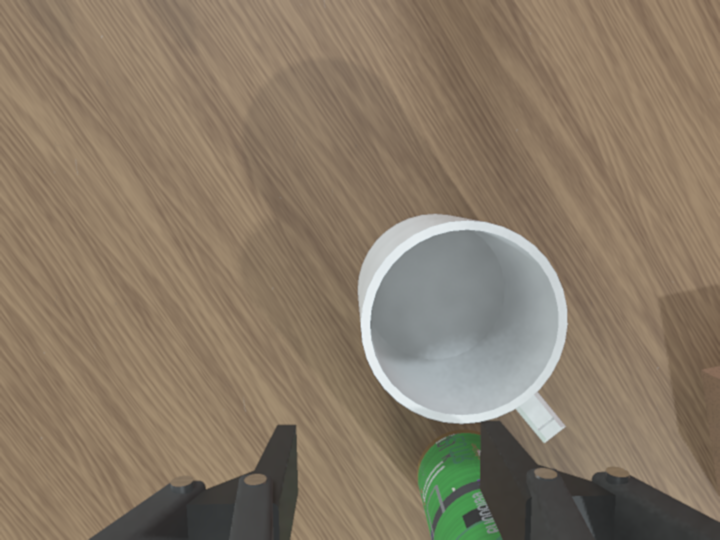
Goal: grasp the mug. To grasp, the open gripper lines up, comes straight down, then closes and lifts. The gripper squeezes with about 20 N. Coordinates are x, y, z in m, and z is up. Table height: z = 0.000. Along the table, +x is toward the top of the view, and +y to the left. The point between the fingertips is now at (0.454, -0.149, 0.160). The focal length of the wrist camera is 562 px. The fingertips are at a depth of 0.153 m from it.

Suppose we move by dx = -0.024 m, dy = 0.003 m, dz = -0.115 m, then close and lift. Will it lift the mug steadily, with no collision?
No

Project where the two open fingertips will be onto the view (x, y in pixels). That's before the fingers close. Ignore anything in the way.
(314, 395) and (418, 393)

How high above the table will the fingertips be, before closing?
0.044 m

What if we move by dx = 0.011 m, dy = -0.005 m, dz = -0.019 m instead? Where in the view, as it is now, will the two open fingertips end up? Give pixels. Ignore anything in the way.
(318, 396) and (481, 393)

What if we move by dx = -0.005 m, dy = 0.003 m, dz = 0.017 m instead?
(278, 510) and (482, 505)

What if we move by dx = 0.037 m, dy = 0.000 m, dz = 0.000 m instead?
(295, 327) and (484, 324)

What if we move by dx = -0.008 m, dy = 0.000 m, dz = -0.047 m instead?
(310, 420) and (450, 417)
